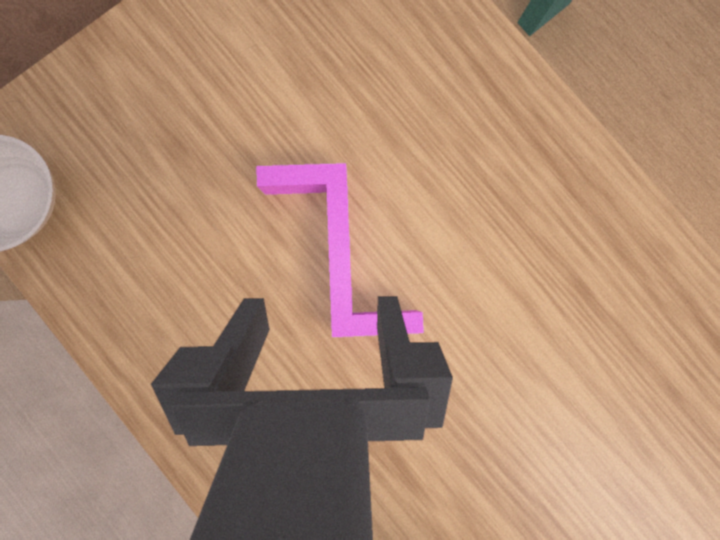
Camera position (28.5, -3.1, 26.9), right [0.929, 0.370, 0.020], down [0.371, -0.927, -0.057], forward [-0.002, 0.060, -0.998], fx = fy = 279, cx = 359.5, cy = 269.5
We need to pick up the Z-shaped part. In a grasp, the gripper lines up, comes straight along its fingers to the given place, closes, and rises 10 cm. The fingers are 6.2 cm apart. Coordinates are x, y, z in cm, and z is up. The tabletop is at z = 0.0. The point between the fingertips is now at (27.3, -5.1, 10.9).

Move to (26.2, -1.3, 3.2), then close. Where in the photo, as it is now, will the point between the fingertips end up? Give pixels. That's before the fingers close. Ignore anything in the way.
(337, 256)

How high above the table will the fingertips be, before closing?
3.2 cm

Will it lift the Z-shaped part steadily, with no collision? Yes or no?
No

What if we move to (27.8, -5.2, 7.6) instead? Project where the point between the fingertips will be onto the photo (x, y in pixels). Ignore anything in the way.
(334, 311)

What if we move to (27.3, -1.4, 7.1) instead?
(348, 258)

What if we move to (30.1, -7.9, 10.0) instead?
(349, 370)

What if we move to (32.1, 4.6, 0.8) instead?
(419, 224)

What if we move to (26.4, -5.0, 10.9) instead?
(308, 304)

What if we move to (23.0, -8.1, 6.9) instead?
(256, 323)

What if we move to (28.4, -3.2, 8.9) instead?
(353, 286)

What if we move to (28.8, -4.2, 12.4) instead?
(353, 308)
